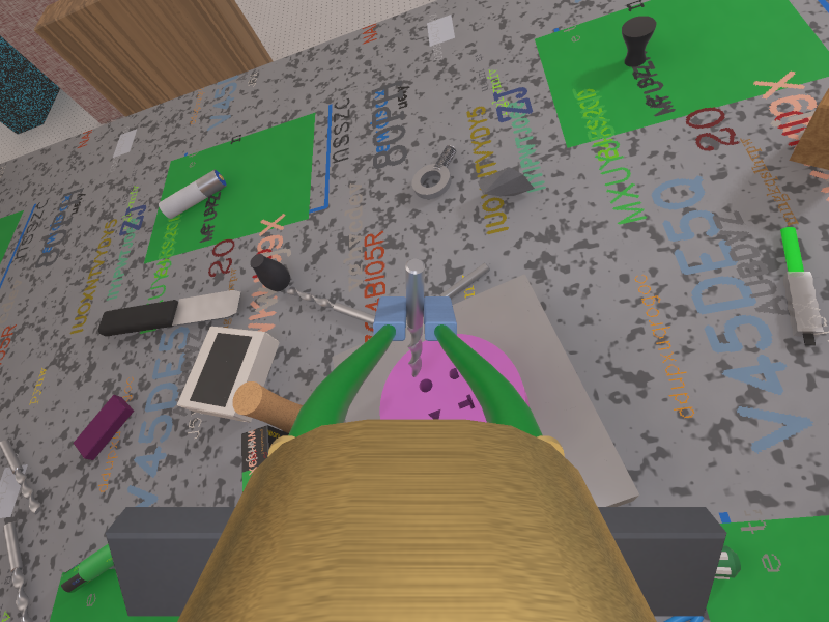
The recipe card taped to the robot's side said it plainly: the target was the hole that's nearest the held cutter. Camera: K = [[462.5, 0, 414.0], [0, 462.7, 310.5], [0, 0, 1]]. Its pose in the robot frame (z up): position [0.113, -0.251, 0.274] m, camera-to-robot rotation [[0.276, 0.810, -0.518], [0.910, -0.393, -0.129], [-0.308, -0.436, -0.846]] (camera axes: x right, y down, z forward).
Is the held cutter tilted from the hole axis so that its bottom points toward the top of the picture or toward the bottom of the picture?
down
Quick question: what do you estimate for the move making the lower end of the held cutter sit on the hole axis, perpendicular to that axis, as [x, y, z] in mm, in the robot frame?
[5.1, 1.2, 0.0]
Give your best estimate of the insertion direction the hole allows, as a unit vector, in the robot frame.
[0.00, 0.00, -1.00]
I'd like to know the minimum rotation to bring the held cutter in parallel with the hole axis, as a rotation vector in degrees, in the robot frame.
[19, 0, 0]
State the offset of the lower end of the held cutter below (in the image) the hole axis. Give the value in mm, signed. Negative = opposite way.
-4.5
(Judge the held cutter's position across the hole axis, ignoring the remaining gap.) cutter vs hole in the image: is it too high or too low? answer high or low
high
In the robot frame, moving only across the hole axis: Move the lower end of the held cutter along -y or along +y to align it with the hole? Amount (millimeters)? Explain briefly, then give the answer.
Move right ≈ 2.6 mm, along [0.29, 0.96, 0.00]
Move toward the bottom of the picture ≈ 4.5 mm, along [0.96, -0.29, 0.00]
y: 2.6 × 0.96 + 4.5 × -0.29 = 1.2 mm
So: +y, 1.2 mm
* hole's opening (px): (425, 385)
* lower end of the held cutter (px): (414, 371)
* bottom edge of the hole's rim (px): (425, 392)
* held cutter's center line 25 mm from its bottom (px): (414, 348)
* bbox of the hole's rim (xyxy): [419, 378, 432, 392]
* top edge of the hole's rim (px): (425, 378)
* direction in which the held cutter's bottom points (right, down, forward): [0.00, 0.53, 0.85]
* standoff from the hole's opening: 10.2 mm
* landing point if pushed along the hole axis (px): (420, 377)
